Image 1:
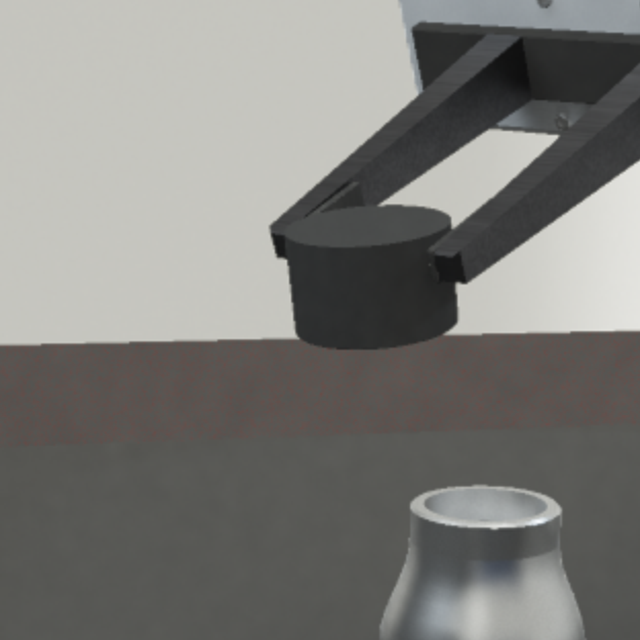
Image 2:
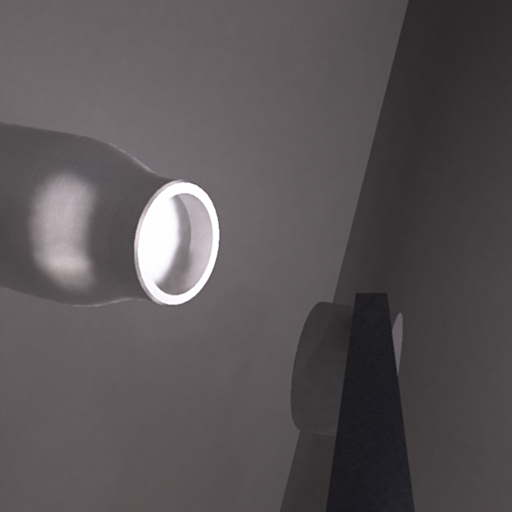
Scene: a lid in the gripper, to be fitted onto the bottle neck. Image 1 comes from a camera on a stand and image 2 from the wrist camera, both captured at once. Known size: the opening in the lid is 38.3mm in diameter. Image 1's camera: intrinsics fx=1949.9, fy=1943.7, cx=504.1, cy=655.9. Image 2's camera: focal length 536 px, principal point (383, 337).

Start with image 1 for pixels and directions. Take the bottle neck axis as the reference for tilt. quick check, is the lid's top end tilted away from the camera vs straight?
no
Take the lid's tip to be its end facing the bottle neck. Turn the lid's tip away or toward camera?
toward
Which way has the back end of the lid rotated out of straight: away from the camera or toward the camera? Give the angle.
Toward the camera, 7°
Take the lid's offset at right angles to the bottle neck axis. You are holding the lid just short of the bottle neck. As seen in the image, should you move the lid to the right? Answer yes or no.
Yes
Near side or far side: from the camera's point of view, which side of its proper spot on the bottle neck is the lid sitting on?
Far side
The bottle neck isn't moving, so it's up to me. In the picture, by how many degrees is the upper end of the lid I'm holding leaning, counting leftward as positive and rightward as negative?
5°
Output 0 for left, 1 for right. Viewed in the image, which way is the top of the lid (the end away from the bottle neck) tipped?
0
